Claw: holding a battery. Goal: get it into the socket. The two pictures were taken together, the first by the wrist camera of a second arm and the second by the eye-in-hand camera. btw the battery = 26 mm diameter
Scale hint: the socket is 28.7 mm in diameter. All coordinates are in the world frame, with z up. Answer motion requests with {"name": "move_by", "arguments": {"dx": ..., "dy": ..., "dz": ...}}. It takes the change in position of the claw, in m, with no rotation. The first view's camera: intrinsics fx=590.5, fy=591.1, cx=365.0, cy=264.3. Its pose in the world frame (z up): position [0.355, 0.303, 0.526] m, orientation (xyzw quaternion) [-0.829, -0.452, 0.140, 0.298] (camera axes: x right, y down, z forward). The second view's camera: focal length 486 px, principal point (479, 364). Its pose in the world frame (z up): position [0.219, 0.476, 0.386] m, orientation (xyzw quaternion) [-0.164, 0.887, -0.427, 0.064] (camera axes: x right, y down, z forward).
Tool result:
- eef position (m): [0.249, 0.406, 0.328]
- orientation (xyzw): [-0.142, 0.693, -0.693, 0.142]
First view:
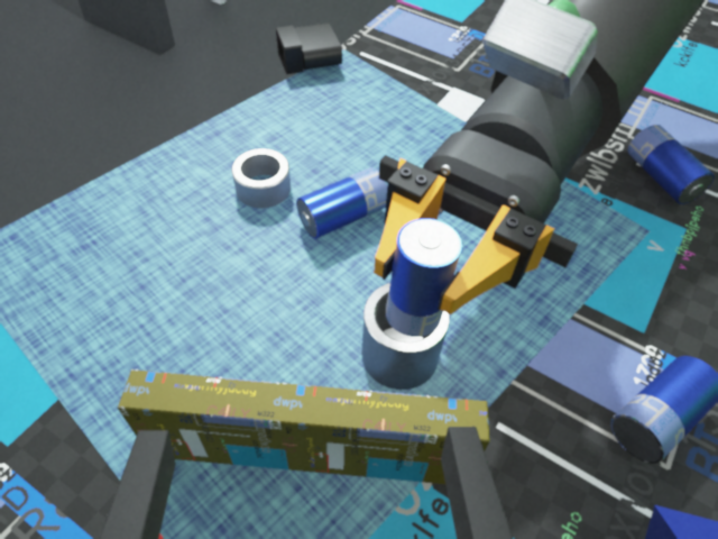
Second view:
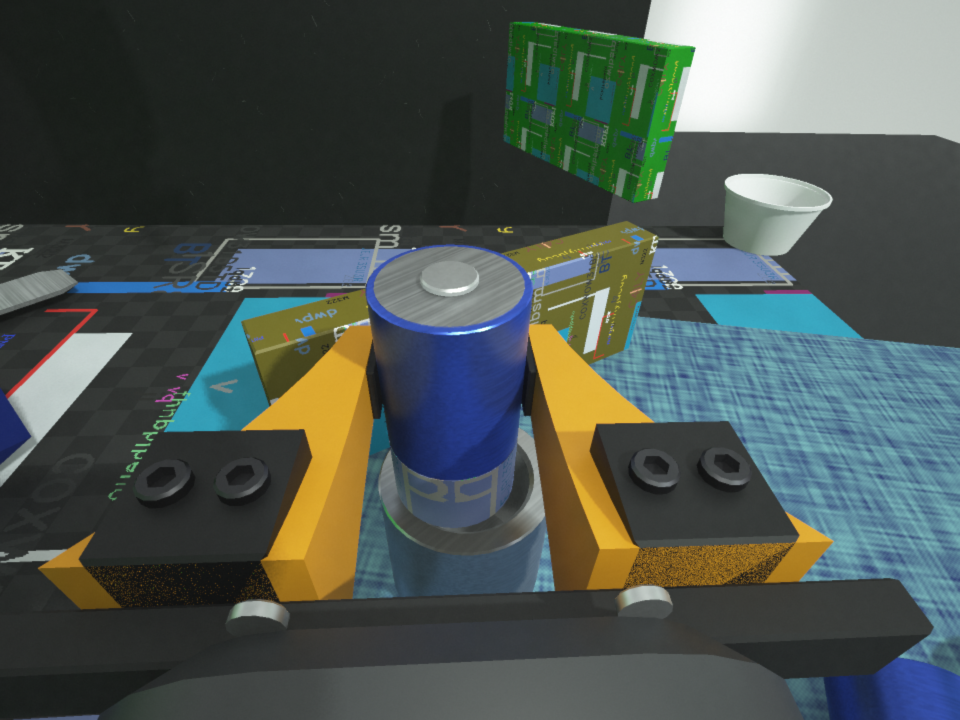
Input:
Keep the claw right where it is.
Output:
{"name": "move_by", "arguments": {"dx": 0.000, "dy": 0.000, "dz": 0.000}}
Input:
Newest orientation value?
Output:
[-0.142, 0.693, -0.693, 0.142]
